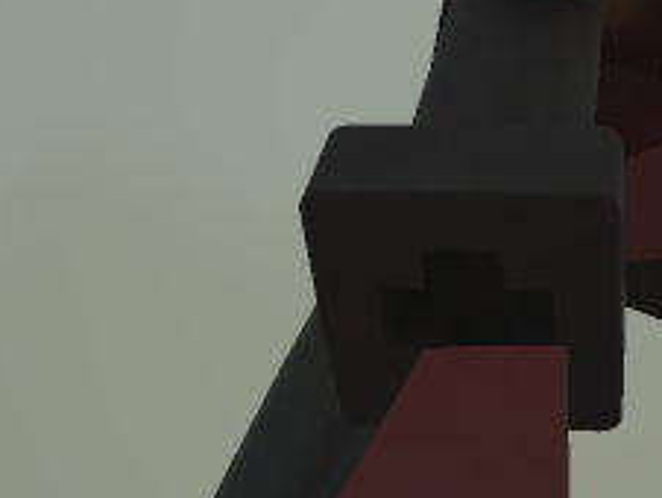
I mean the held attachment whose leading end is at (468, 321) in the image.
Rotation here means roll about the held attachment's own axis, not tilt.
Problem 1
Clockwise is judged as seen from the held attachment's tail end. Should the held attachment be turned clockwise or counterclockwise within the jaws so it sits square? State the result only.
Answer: Counterclockwise

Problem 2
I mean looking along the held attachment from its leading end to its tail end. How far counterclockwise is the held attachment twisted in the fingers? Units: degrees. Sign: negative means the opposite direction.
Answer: 15

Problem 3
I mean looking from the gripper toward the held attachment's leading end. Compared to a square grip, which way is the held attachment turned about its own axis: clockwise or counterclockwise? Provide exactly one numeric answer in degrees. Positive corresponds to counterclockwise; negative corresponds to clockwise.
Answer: -15

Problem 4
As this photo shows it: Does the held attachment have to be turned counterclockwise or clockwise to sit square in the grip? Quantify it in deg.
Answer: 15 degrees clockwise
